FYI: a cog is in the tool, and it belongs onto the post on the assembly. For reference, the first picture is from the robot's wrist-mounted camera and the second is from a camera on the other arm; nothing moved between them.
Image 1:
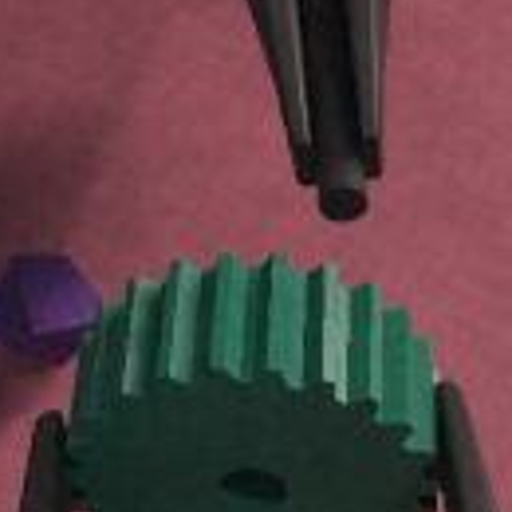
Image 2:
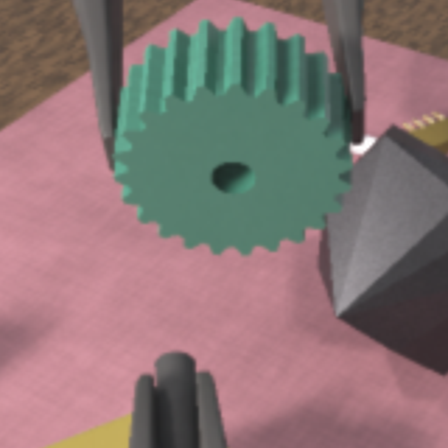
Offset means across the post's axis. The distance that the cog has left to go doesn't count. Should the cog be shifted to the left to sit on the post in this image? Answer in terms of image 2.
Yes

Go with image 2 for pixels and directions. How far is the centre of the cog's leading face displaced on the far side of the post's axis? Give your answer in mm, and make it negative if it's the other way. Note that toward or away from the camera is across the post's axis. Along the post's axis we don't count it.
-6.6

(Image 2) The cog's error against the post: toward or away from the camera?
Toward

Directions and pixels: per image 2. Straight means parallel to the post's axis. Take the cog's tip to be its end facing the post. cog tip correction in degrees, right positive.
5

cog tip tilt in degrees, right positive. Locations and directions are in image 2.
-5

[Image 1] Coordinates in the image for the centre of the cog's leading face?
(259, 377)

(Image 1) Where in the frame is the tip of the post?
(343, 205)

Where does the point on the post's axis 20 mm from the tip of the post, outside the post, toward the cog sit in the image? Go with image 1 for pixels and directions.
(359, 349)

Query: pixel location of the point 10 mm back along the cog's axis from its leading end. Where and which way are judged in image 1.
(254, 462)

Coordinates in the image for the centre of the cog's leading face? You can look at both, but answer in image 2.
(233, 178)

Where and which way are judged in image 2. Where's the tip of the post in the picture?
(175, 364)

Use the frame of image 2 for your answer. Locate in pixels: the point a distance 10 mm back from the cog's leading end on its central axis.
(234, 128)

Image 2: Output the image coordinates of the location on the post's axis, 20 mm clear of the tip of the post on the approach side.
(169, 253)

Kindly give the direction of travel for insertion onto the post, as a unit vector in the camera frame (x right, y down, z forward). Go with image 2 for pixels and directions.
[0.08, 0.82, -0.56]

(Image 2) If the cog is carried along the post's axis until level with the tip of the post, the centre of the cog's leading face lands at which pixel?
(247, 327)

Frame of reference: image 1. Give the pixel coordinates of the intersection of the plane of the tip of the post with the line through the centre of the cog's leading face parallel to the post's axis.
(245, 171)

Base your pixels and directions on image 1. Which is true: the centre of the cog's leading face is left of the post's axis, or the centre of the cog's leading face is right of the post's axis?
left

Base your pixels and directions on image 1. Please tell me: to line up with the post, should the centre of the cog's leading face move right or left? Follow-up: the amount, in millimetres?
right, 10.0 mm
